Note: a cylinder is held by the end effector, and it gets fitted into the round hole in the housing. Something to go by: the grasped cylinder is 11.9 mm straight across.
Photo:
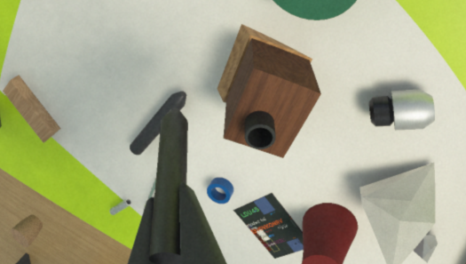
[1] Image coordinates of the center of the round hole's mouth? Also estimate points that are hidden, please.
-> (260, 137)

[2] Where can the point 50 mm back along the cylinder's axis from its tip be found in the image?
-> (169, 205)

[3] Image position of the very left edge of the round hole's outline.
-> (247, 136)

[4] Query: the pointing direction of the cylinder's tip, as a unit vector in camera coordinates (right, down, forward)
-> [0.06, -0.82, 0.57]

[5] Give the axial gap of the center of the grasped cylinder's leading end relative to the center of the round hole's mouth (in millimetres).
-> 10.7 mm

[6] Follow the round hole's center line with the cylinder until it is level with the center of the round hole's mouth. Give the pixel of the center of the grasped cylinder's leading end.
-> (178, 99)

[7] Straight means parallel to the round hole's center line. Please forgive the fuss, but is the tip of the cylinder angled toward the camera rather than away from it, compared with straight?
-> Yes

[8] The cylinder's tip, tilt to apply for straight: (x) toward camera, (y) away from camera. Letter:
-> y

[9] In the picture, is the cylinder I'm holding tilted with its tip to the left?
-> Yes

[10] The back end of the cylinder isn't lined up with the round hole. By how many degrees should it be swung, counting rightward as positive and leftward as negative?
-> -6°

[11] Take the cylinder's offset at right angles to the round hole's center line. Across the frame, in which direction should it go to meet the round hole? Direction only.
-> right

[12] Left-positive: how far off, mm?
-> 41.3 mm

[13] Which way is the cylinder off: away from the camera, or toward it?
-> toward

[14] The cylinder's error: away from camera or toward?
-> Toward the camera.
